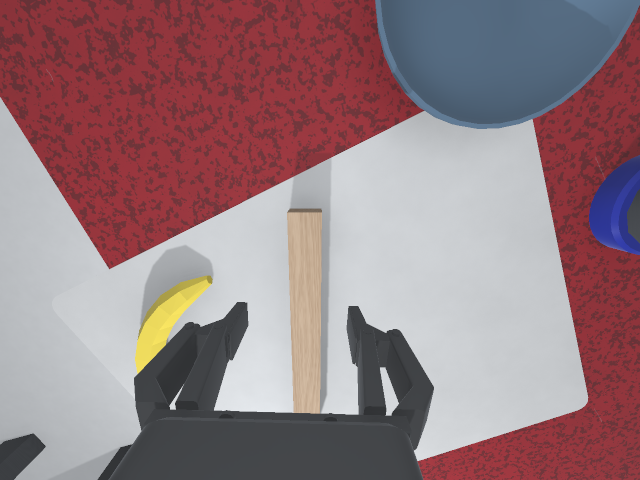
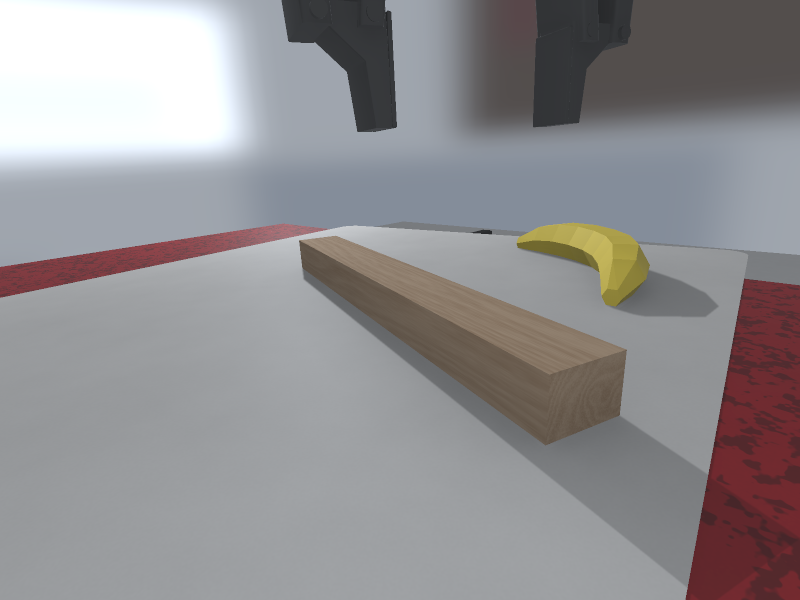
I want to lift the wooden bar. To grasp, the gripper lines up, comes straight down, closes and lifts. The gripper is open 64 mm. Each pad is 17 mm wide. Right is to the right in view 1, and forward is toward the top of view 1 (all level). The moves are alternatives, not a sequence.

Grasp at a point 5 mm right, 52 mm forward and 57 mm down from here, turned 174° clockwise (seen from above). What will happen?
The fingers miss it, and close on air.

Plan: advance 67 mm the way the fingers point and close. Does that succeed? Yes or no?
Yes

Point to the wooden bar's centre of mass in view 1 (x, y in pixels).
[306, 334]

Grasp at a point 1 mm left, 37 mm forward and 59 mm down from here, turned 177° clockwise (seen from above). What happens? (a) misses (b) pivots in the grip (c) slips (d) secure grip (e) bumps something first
a

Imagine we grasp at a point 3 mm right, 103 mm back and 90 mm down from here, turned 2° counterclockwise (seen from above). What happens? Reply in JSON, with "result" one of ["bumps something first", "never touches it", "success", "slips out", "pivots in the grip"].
{"result": "bumps something first"}

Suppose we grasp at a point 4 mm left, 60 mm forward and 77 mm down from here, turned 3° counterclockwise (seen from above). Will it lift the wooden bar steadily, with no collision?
Yes

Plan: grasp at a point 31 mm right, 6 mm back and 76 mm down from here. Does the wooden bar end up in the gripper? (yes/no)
no

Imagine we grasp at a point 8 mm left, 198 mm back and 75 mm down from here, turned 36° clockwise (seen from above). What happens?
It slips out as the fingers close.

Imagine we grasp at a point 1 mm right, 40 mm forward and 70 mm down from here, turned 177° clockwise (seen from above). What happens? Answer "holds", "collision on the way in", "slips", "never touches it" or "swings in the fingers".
holds

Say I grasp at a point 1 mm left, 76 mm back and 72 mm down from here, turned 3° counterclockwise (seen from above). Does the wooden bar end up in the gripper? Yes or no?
Yes
